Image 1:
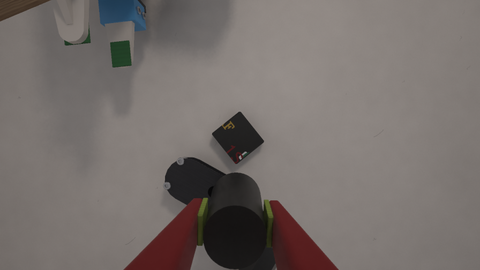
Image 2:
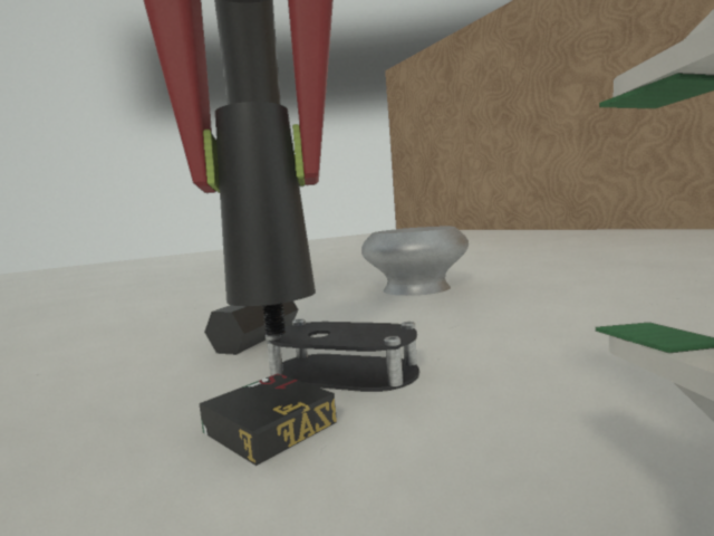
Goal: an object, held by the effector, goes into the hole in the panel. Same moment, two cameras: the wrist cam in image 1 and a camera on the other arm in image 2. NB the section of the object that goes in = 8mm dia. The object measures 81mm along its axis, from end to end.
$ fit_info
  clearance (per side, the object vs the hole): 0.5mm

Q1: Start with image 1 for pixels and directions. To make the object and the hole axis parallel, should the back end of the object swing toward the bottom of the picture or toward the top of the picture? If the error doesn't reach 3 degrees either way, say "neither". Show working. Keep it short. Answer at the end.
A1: Leading end at [236, 192]
50 mm back along its center line: [235, 213]
If it were straight, that would be at [235, 212]
The difference has a component of 1.3 px toward the bottom of the picture
At about 1.93 px/mm, that's 1.3 / 1.93 = 0.7 mm
Its back end leans asin(0.7 / 50) = 1° that way, so its leading end points toward the top of the picture
Final answer: neither
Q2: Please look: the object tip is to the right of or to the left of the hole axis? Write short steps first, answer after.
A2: Leading end at [236, 192], hole at [214, 192]
Gap along the axis ≈ 1.8 mm
Pushed straight in, it lands at [236, 192]
Its miss has a component of 22.2 px to the right
Scale that way ≈ 1.38 px/mm
Offset = 22.2 / 1.38 = 16.1 mm
Final answer: right
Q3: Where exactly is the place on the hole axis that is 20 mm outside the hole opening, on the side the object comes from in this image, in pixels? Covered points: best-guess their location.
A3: [210, 198]
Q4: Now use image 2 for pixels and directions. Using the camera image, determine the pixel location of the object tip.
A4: [275, 333]
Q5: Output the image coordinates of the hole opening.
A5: [318, 333]
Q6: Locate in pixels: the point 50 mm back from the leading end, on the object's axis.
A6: [261, 200]
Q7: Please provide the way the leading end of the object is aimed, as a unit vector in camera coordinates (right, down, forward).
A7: [0.08, 0.99, 0.12]
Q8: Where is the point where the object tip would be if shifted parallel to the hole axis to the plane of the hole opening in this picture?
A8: [276, 338]
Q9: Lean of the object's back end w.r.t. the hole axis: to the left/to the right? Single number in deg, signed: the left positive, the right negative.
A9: 0
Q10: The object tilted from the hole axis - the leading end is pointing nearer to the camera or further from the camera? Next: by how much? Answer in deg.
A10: nearer, 1 degree
